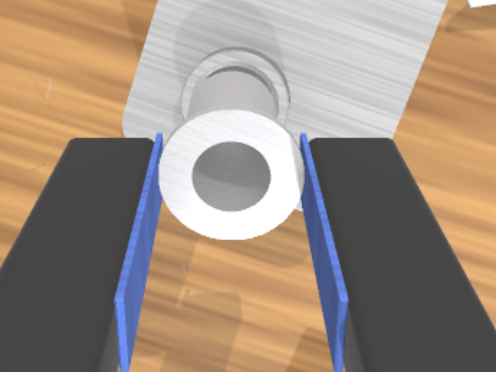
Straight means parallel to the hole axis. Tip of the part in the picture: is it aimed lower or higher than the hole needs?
higher
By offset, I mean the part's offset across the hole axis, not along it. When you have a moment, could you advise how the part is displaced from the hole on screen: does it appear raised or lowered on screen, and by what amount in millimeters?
Raised, 2.6 mm
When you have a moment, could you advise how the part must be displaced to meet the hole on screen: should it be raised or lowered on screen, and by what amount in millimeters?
Lowered, 2.6 mm
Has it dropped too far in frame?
No
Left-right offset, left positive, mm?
-1.5 mm
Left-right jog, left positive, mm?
1.5 mm
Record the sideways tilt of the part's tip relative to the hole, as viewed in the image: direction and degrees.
Left, 6°
